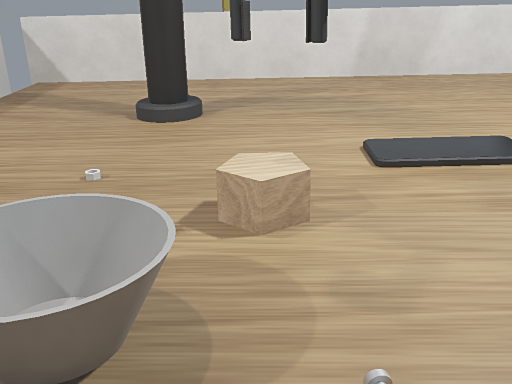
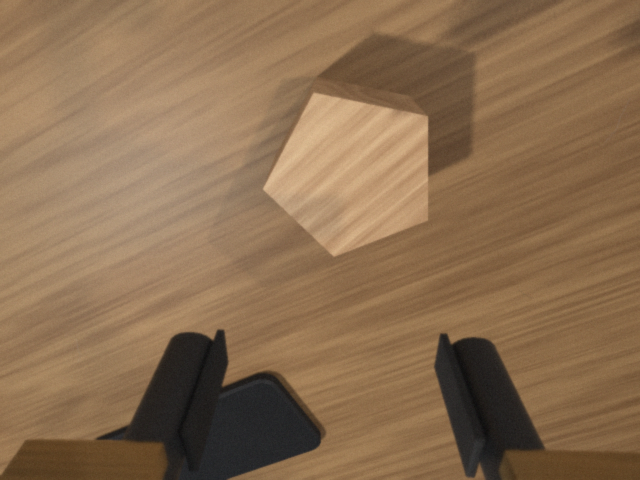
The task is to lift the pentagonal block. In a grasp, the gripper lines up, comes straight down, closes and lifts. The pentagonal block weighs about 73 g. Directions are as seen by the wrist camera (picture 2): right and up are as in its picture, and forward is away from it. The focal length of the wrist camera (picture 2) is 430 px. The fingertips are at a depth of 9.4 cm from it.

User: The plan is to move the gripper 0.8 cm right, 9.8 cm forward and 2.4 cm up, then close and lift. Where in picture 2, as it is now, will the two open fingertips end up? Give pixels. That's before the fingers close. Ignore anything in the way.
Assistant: (293, 239) and (396, 240)

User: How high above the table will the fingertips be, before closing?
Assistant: 2.9 cm

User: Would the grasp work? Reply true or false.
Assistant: false
